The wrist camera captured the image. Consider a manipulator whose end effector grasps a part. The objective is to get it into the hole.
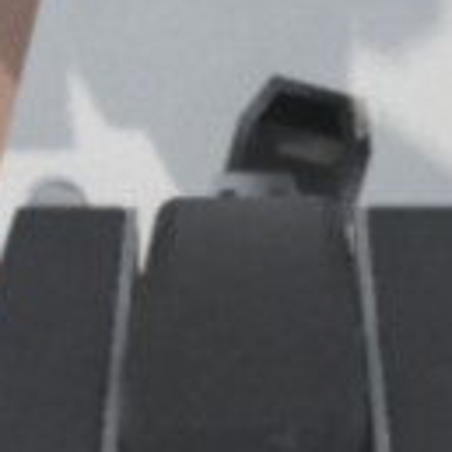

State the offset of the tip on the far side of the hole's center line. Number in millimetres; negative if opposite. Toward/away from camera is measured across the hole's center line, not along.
3.6
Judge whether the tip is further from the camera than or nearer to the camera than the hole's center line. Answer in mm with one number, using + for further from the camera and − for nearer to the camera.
3.6
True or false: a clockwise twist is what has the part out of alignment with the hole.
False
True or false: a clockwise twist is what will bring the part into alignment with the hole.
True
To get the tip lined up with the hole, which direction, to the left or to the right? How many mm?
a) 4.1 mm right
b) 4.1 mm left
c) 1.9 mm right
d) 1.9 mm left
a
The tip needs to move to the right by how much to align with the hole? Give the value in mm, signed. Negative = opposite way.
4.1
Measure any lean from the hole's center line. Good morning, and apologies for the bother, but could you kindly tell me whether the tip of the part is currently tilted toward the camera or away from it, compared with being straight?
Away
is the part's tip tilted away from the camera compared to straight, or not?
yes
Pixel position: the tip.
[253, 218]
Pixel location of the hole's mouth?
[302, 146]
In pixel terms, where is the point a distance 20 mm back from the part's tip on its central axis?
[248, 305]
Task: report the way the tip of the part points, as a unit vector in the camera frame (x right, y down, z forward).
[0.02, -0.33, 0.94]
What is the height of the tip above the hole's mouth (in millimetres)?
6.2
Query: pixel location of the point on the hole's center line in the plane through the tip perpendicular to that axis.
[304, 170]
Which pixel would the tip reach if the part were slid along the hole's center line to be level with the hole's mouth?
[252, 193]
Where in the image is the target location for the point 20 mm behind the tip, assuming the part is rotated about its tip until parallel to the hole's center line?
[254, 316]
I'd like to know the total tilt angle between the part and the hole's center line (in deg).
2
